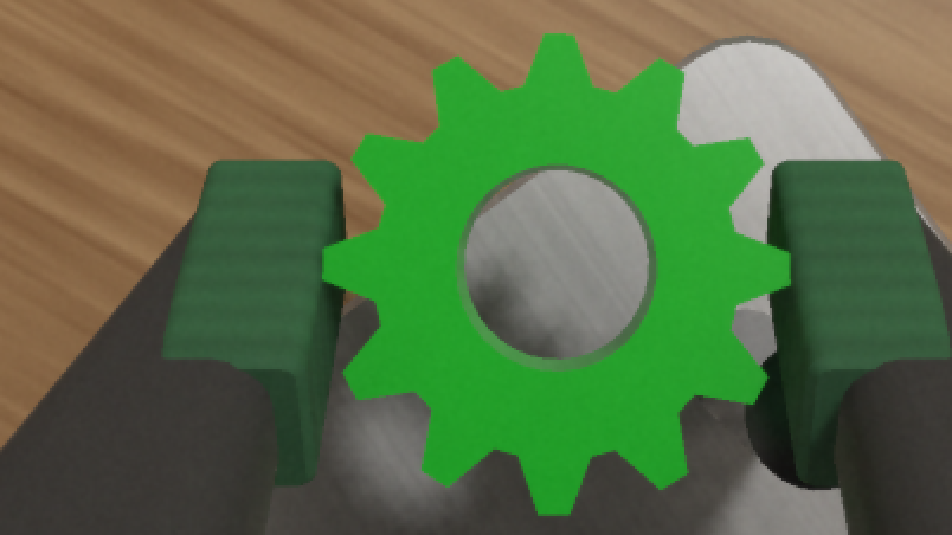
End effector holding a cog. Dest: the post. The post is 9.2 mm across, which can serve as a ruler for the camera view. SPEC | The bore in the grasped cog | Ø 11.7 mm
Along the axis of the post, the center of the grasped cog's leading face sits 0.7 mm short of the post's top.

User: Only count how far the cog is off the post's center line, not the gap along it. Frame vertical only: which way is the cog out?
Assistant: Toward the top
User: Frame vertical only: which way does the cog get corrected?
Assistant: Toward the bottom
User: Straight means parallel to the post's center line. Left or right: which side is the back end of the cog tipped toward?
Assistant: Left
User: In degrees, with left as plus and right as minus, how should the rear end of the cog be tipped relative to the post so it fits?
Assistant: -2°
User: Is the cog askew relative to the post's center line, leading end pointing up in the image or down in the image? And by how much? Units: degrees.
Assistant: Down, 1°
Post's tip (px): x=816, y=414
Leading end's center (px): x=556, y=263
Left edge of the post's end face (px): x=744, y=414
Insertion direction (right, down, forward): [-0.04, 0.20, 0.98]
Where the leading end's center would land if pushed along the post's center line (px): x=556, y=263
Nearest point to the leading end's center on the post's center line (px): x=819, y=415
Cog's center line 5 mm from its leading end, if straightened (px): x=559, y=266
